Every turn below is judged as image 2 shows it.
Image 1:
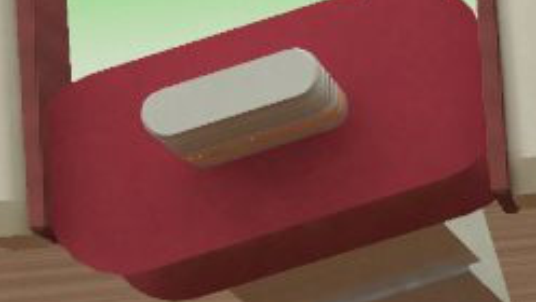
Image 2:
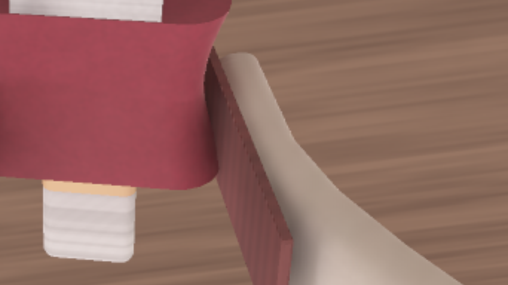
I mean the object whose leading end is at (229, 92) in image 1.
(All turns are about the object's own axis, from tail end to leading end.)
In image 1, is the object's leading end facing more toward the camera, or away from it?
Toward

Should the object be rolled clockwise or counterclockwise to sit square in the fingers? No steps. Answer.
Counterclockwise

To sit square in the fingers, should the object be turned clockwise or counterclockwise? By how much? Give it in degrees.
Counterclockwise, 13°
